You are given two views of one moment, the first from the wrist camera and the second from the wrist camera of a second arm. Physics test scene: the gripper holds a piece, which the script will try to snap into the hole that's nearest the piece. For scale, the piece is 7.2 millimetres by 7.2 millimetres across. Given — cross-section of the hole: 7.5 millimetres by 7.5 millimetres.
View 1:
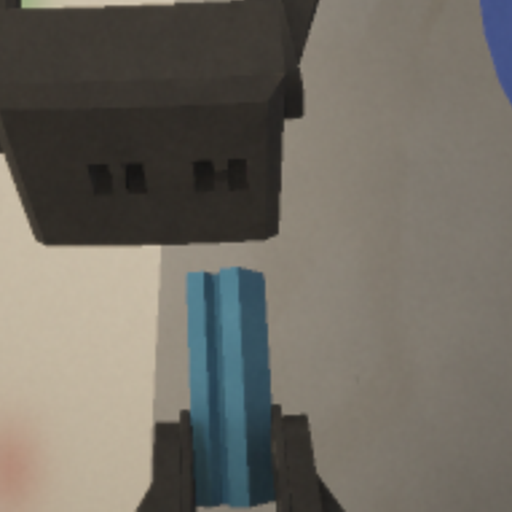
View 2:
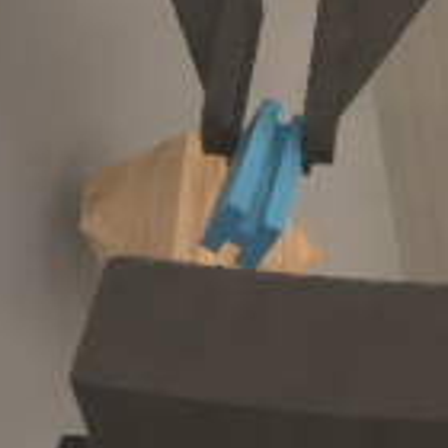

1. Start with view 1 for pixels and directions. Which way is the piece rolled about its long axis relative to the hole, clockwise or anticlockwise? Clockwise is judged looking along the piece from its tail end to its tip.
Anticlockwise
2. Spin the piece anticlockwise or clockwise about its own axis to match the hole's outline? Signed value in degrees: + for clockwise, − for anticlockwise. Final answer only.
29
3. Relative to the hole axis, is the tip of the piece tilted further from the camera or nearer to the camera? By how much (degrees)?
Nearer, 19°
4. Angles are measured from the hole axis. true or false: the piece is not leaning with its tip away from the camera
true
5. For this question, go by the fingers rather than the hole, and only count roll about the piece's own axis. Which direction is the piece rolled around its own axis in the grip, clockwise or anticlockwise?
Anticlockwise
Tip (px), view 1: x=225, y=273
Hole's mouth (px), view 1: x=221, y=176
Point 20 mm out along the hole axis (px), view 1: x=227, y=306
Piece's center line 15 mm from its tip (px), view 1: x=231, y=390
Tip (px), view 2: x=239, y=238
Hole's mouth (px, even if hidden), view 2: x=216, y=348
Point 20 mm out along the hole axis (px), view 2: x=245, y=208
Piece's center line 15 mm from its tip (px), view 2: x=259, y=177
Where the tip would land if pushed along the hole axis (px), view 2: x=216, y=348
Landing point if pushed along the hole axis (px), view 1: x=220, y=176
